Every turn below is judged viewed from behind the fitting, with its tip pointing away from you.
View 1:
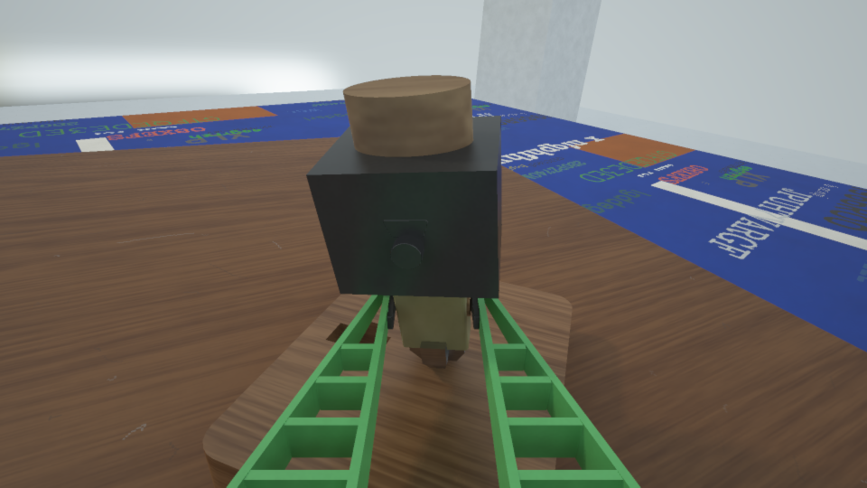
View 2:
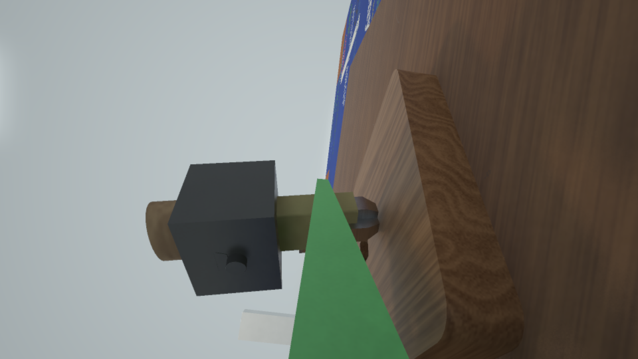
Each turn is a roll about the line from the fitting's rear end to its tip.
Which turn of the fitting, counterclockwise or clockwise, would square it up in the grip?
counterclockwise
